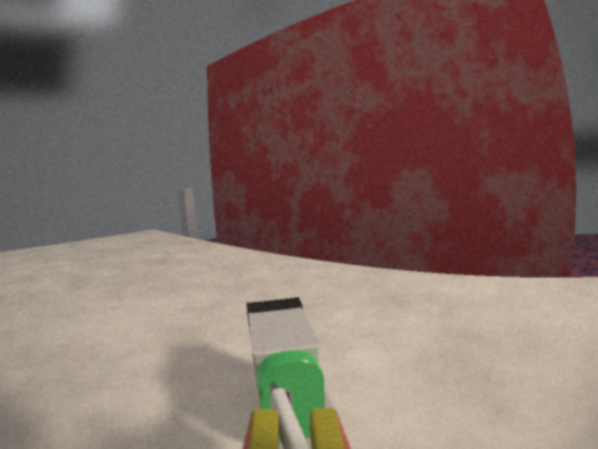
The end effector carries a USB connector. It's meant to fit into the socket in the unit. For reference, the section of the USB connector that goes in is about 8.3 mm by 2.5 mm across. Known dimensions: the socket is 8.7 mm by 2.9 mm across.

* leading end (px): [273, 389]
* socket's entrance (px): [286, 399]
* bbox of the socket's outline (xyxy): [281, 391, 290, 406]
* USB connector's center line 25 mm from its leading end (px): [291, 437]
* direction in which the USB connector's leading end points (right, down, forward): [-0.28, -0.09, 0.96]
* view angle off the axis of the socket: 42 deg
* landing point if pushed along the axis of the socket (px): [271, 382]
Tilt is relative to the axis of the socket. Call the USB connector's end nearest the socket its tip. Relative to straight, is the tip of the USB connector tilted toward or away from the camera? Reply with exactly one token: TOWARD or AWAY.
TOWARD
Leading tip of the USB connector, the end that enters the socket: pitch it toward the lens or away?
Away
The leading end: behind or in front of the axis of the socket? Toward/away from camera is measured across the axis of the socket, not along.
in front
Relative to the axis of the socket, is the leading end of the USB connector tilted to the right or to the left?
left
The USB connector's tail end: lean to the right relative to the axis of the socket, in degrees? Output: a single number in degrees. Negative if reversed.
+6
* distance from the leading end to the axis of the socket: 11.3 mm
